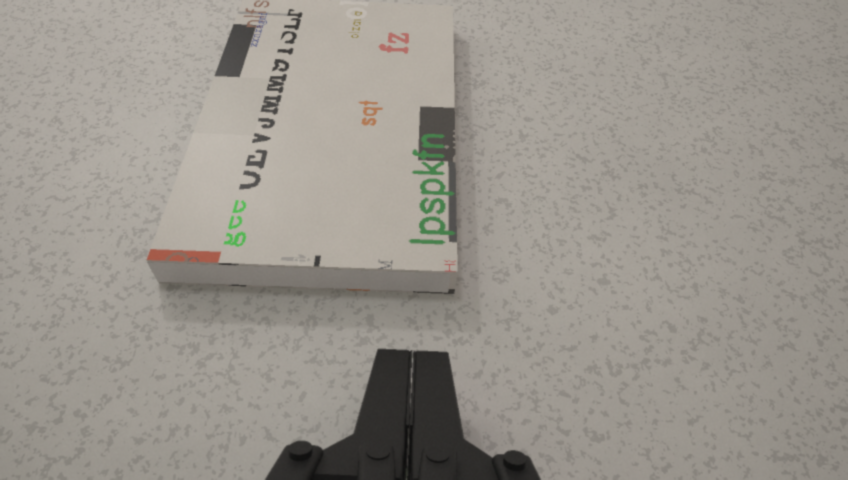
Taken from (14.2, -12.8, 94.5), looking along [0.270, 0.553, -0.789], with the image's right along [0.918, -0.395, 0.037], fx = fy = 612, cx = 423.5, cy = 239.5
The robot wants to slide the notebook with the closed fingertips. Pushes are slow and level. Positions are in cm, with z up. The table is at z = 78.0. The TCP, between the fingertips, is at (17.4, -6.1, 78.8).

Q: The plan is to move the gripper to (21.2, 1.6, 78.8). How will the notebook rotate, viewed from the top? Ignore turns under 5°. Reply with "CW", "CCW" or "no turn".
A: CCW
